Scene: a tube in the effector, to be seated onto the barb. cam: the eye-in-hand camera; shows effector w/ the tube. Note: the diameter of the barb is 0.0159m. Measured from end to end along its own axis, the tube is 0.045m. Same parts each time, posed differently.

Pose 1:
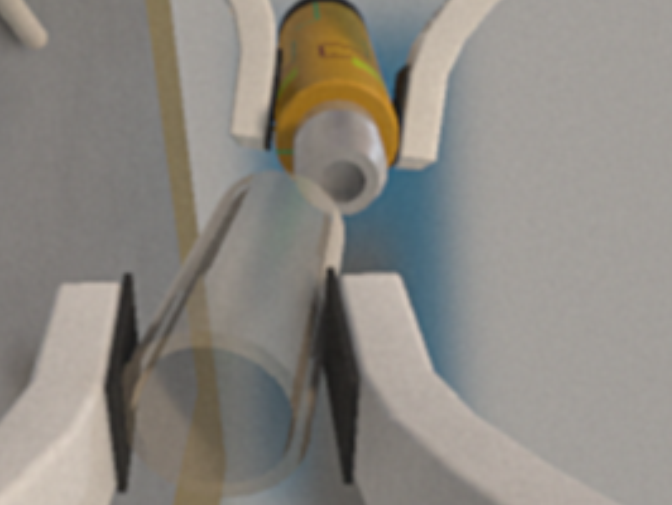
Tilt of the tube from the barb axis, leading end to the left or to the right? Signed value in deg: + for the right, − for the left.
7
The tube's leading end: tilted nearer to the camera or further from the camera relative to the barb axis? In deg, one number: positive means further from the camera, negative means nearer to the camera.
5
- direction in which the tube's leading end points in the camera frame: [0.16, -0.38, 0.91]
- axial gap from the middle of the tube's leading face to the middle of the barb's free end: 17.4 mm

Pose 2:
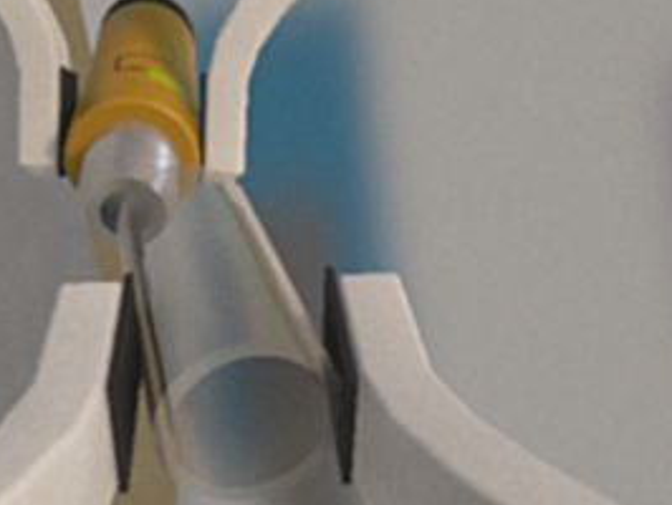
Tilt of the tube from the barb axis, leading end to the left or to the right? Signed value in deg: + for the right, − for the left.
-8
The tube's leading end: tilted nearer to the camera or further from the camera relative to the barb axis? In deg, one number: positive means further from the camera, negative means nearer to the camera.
4
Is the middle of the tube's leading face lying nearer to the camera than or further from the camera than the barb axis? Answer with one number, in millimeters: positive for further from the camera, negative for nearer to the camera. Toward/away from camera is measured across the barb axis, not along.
-1.8
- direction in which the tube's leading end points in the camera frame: [-0.22, -0.42, 0.88]
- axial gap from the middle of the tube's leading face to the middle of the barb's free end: 5.7 mm

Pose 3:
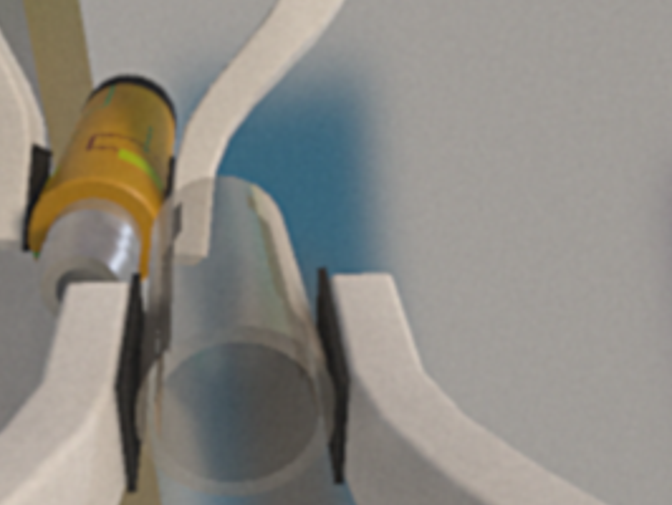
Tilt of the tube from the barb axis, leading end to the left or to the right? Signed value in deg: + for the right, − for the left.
-1
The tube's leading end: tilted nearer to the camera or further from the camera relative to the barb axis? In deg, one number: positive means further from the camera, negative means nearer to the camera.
3
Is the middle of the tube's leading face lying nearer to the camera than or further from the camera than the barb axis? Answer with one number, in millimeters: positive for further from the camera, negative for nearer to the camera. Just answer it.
-12.6
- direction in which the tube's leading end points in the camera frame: [-0.08, -0.36, 0.93]
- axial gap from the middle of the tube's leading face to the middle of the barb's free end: 1.3 mm

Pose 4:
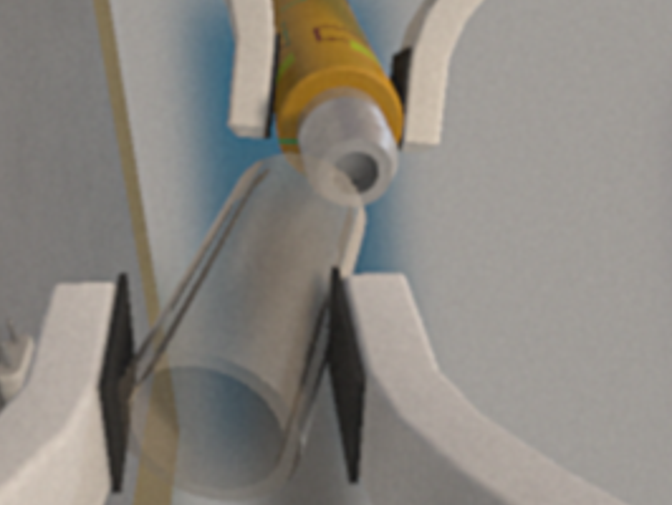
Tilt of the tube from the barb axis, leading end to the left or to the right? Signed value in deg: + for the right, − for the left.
16
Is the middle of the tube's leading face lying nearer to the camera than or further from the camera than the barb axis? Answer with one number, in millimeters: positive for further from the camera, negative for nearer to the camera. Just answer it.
-3.8
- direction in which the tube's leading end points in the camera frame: [0.25, -0.48, 0.84]
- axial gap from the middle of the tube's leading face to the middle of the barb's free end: 14.7 mm

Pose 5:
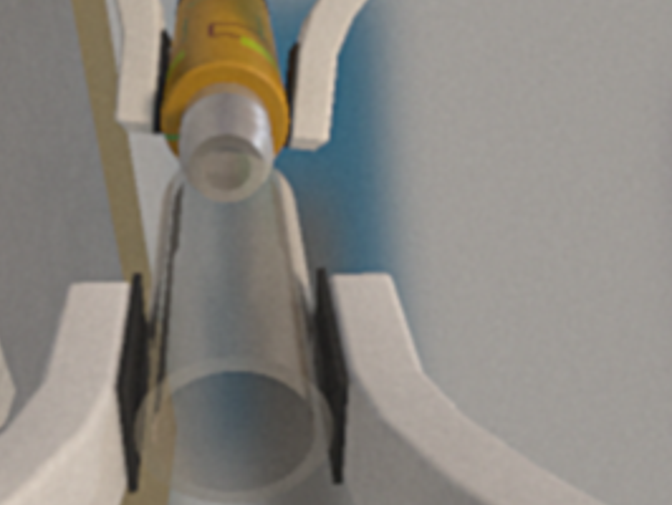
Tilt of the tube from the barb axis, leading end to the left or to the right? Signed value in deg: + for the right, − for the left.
0
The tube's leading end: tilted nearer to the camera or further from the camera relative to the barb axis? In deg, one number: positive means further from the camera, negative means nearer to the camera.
0
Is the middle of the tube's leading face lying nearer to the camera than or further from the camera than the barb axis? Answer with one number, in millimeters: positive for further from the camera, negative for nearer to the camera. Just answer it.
0.0
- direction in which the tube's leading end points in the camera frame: [-0.04, -0.49, 0.87]
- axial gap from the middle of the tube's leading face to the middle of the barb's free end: 14.2 mm

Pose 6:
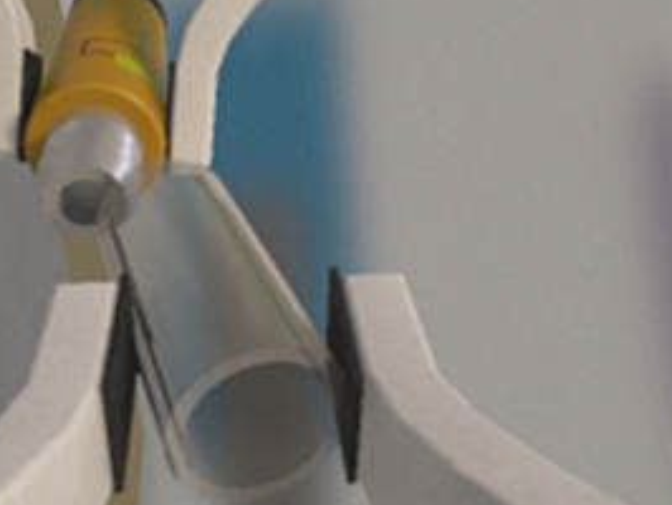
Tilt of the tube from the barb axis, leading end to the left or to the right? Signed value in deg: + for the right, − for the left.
-12
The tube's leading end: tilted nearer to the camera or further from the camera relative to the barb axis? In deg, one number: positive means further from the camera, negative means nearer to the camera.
3
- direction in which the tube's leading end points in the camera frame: [-0.31, -0.46, 0.84]
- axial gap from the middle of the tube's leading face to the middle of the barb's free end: 3.5 mm

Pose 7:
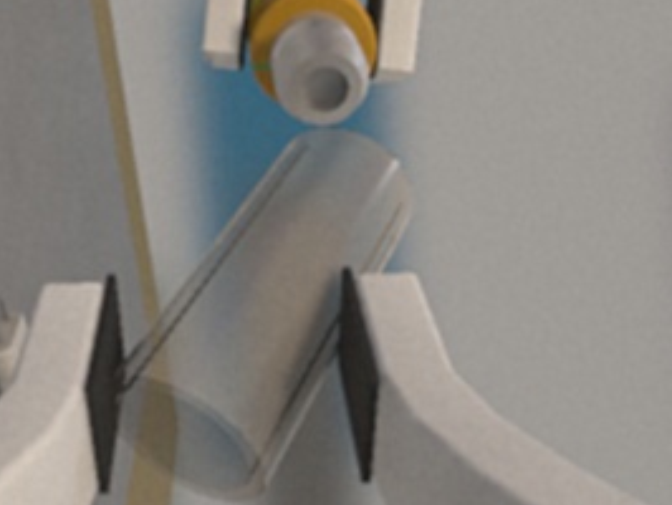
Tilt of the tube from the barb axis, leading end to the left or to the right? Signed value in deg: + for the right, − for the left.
32
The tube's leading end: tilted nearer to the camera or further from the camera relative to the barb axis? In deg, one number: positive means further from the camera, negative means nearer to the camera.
-3
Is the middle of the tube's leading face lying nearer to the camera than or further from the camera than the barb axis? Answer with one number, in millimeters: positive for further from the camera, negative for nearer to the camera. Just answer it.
5.0
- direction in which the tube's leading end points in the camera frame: [0.45, -0.61, 0.65]
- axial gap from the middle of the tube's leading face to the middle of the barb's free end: 24.2 mm
